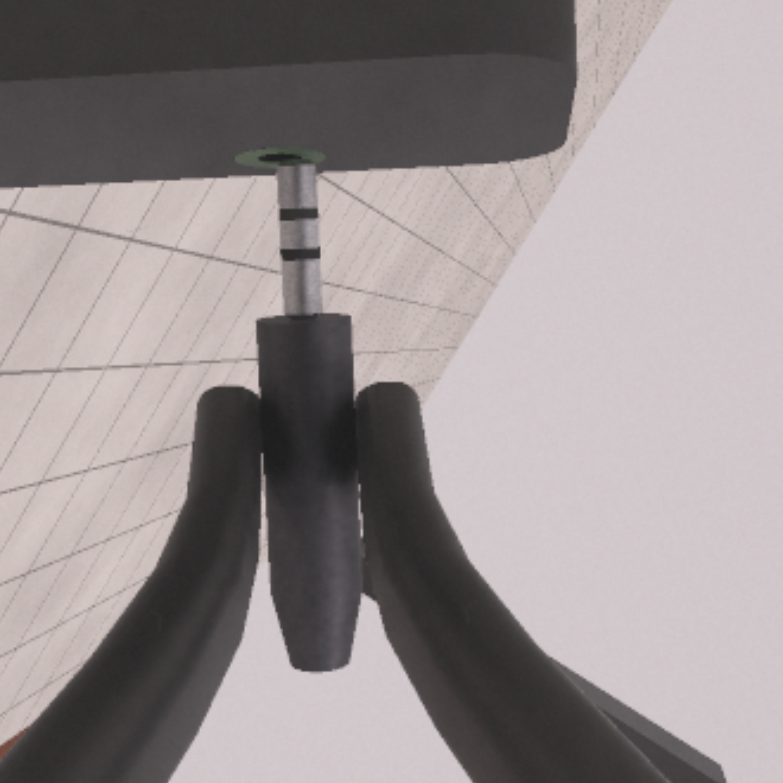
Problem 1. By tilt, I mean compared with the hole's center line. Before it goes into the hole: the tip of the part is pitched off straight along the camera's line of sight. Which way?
Toward the lens
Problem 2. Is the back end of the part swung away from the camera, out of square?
Yes
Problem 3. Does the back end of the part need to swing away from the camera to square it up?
No
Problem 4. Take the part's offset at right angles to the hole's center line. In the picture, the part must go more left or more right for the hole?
More left
